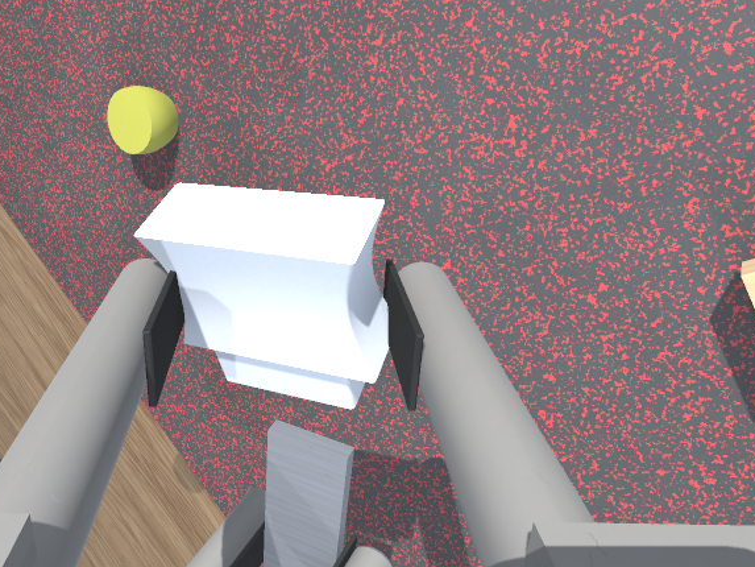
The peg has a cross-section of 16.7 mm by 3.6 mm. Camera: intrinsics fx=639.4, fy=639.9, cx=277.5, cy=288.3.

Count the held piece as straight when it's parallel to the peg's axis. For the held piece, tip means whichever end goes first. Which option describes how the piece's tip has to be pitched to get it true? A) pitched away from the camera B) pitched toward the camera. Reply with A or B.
B

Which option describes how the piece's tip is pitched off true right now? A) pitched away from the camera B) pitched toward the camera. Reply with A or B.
A

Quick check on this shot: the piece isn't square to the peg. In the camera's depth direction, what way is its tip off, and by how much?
Away from the camera, 16°

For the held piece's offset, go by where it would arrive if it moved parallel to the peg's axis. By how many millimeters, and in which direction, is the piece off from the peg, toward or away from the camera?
2.1 mm toward the camera

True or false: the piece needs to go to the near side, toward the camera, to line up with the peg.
False

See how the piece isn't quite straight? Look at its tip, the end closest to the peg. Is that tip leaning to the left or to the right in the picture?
Right

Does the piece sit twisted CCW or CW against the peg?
It sits twisted 2° CCW.

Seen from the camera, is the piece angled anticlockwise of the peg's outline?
Yes

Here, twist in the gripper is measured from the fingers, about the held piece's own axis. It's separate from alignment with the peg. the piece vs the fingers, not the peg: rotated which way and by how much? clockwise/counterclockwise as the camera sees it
clockwise, 23°

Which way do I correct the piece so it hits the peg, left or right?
right
